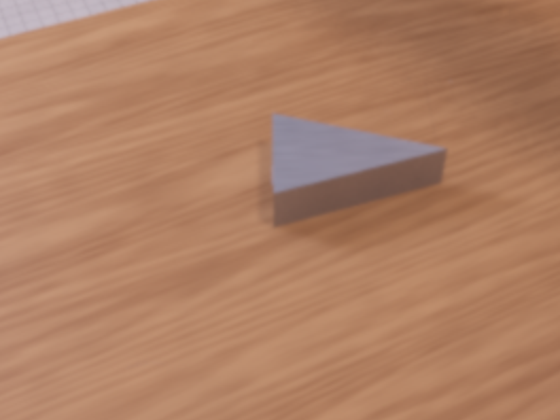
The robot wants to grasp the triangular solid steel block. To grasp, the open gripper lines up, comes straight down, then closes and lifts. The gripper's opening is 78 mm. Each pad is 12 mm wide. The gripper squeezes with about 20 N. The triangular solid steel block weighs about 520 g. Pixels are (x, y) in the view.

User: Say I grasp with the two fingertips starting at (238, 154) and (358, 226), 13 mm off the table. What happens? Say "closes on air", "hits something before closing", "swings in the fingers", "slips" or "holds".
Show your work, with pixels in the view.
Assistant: Way in: clear.
The fingers overlap it by 13 mm from their tips.
They meet a corner or a slope.
That's too steep for friction to hold.
Answer: slips
